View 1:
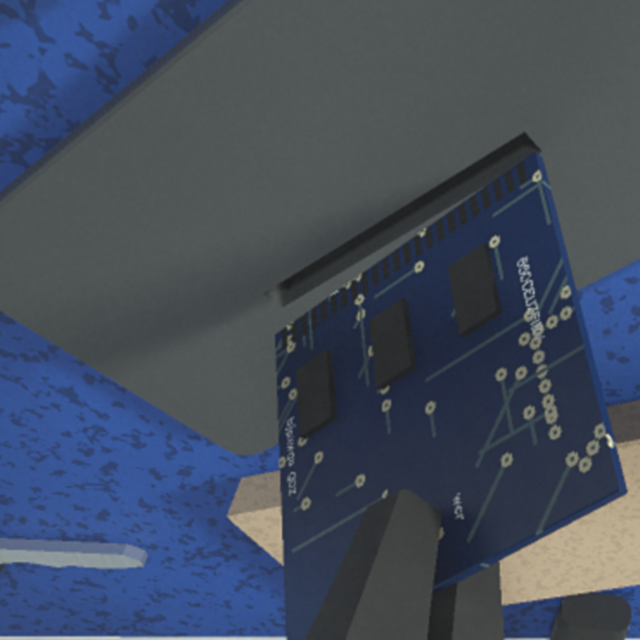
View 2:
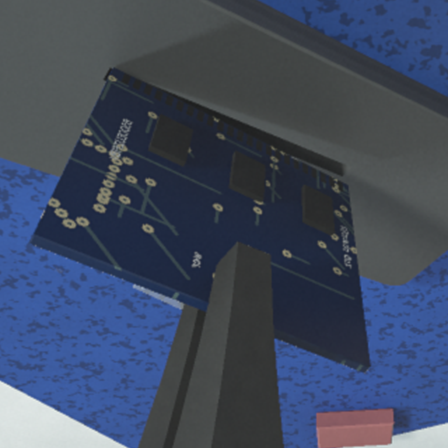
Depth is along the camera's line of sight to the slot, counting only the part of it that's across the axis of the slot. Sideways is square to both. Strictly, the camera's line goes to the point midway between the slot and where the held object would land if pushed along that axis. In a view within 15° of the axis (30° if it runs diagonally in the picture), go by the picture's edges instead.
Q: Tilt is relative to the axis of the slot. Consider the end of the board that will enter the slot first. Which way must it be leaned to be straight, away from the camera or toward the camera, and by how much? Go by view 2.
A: Toward the camera, 17°
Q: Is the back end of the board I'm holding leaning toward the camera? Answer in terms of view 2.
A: Yes.
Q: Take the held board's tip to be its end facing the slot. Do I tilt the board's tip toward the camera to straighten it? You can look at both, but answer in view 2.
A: Yes.
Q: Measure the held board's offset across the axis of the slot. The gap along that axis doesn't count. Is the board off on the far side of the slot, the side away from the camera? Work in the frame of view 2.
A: No
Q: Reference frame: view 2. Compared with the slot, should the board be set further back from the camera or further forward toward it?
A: Further back
